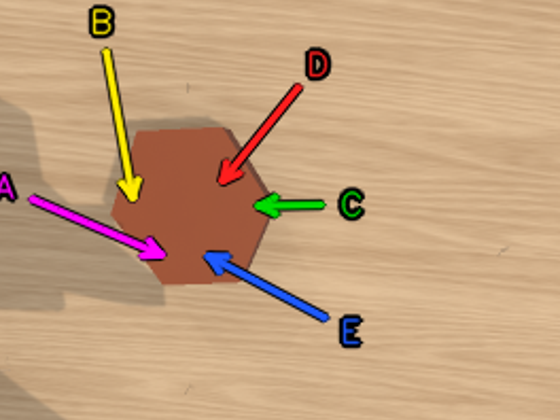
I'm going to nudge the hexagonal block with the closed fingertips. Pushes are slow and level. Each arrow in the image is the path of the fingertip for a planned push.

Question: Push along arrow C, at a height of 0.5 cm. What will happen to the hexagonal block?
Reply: It slides along with almost no turn.
